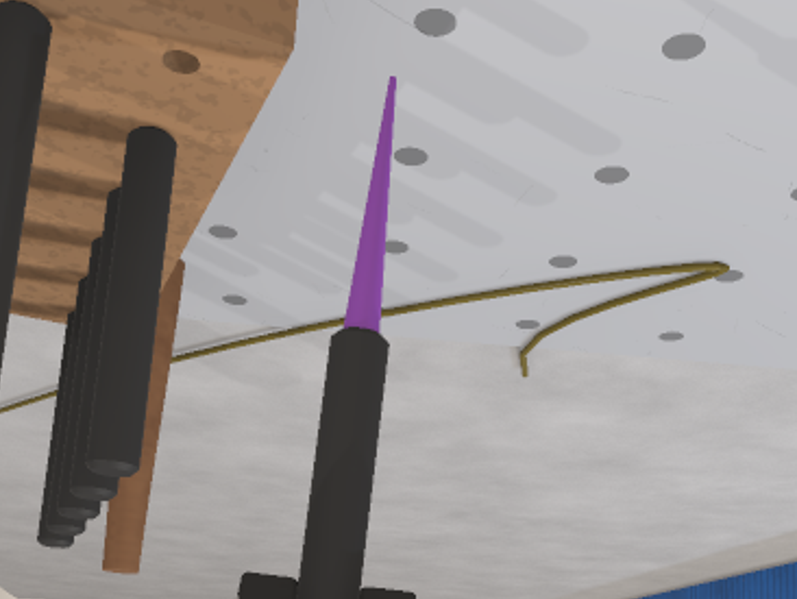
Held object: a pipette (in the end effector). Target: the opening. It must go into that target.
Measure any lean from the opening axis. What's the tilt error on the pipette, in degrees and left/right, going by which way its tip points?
3° right

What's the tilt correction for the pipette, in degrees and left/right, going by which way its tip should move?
3° left

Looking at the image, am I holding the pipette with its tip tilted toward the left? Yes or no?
No

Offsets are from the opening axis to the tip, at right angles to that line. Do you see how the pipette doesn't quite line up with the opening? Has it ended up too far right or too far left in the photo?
It's ended up too far right.

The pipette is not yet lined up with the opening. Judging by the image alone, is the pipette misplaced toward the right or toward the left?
Toward the right

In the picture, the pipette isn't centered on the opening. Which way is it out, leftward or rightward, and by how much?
Rightward, 33.6 mm
